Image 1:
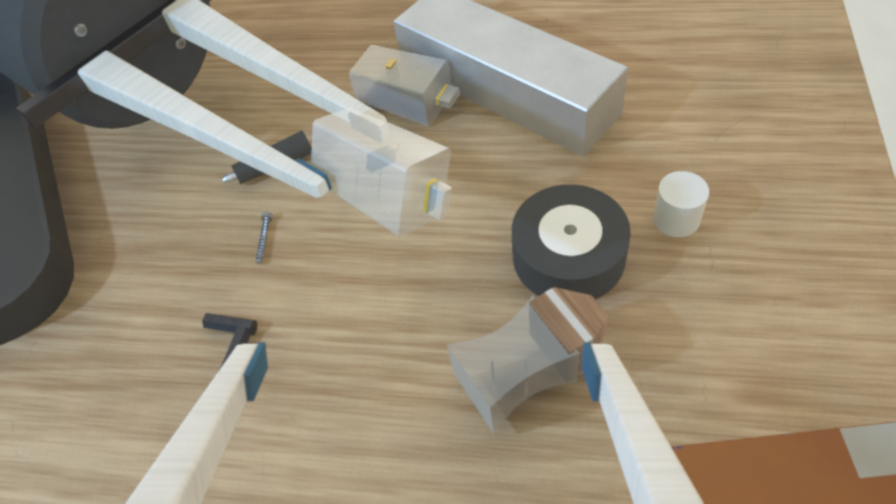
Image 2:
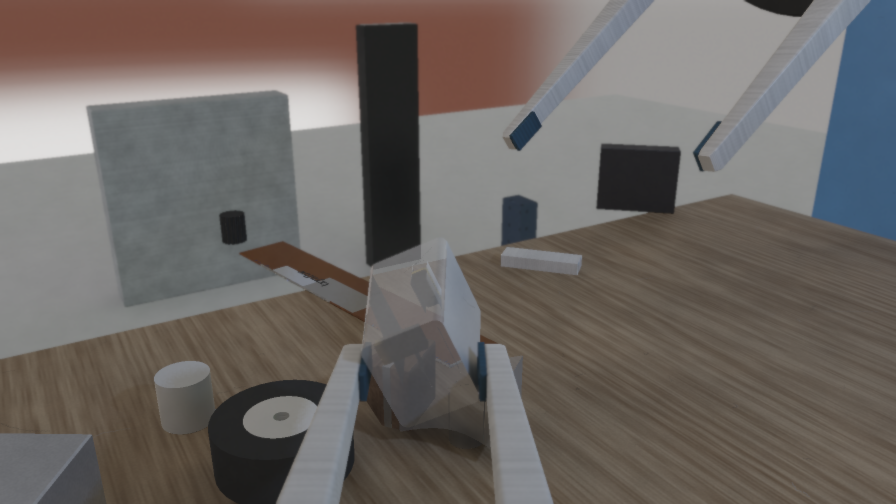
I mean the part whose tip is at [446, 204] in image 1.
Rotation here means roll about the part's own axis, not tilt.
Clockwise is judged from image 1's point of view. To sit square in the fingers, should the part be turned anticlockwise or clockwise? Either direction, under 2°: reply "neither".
Anticlockwise
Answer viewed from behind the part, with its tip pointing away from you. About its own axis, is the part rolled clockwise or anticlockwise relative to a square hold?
Anticlockwise
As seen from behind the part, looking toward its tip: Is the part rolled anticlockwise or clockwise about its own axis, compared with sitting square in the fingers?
Anticlockwise
